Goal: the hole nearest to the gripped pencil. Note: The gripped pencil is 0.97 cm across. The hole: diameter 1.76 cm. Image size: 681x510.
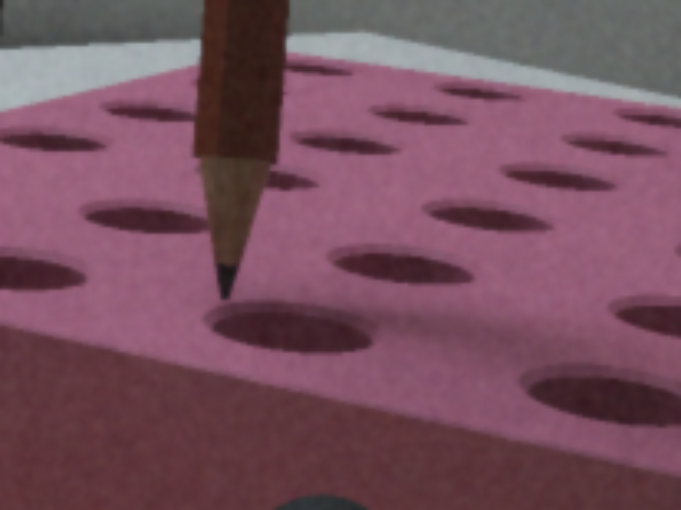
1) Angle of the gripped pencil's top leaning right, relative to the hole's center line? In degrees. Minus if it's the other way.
-1

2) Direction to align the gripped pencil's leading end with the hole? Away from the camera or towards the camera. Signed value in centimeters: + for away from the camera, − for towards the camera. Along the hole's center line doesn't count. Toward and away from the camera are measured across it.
-0.61

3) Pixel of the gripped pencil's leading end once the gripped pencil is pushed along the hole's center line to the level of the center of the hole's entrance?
[224, 304]

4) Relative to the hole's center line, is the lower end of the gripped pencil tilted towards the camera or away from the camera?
Towards

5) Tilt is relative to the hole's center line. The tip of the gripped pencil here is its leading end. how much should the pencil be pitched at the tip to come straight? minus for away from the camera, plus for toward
-15°

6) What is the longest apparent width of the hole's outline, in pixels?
162 px

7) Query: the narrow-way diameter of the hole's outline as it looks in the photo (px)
45 px

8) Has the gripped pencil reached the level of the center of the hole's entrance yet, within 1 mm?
Yes

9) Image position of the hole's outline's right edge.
[373, 333]

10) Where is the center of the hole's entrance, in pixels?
[292, 326]

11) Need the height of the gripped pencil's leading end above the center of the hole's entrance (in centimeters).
0.07 cm

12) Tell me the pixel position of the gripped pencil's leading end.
[224, 299]

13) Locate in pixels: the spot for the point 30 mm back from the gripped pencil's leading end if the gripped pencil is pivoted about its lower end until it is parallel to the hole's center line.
[246, 33]

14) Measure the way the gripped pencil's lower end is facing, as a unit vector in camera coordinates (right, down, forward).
[-0.08, 0.99, -0.06]
